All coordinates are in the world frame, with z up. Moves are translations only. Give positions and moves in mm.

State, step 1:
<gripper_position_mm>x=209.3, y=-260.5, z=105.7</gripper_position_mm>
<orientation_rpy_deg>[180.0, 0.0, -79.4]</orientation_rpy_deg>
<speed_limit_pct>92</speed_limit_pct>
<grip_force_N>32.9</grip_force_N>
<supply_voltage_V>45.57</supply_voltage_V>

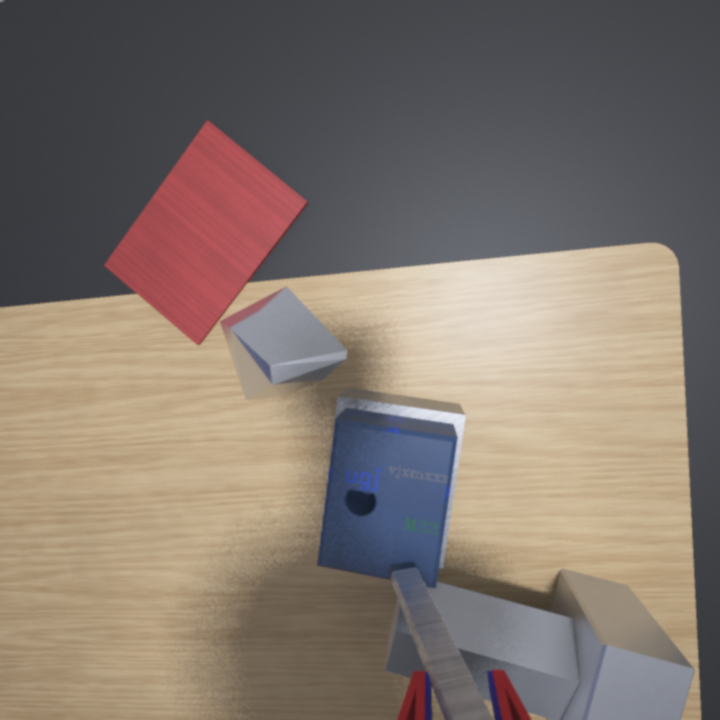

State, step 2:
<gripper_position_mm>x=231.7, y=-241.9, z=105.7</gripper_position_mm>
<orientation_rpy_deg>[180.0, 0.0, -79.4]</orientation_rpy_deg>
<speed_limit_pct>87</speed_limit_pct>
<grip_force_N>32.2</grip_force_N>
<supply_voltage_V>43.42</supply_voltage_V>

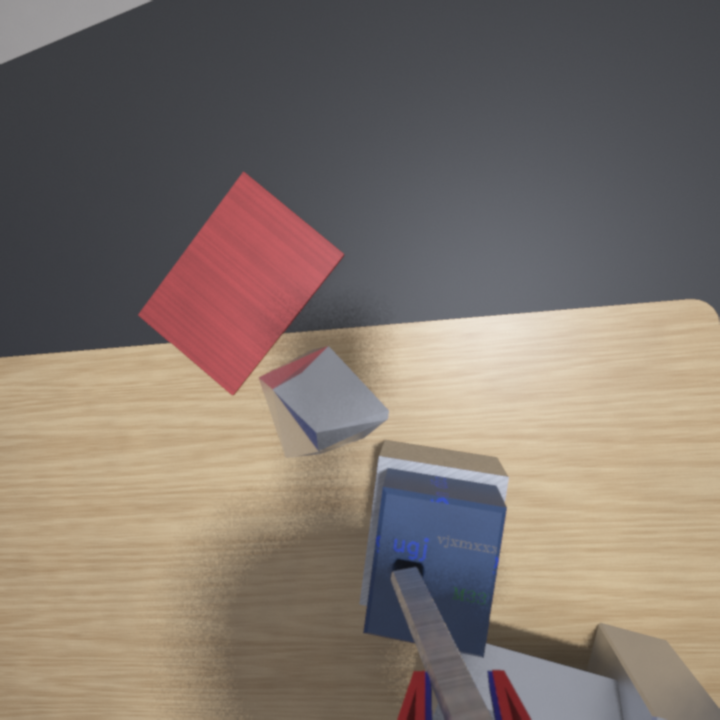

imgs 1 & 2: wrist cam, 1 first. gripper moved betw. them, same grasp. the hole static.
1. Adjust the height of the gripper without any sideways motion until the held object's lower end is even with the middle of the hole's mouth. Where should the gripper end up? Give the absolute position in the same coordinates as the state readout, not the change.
x=231.7, y=-241.9, z=99.6
